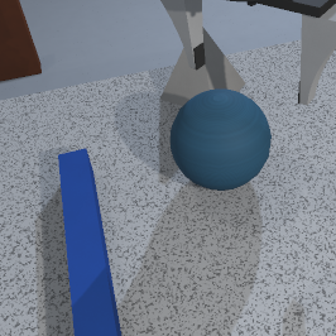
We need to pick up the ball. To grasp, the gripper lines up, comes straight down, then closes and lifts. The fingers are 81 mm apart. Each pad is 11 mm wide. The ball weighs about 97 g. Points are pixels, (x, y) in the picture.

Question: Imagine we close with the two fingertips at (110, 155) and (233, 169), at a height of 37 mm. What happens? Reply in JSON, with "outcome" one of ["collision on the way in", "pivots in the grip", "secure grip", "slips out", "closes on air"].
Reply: {"outcome": "collision on the way in"}
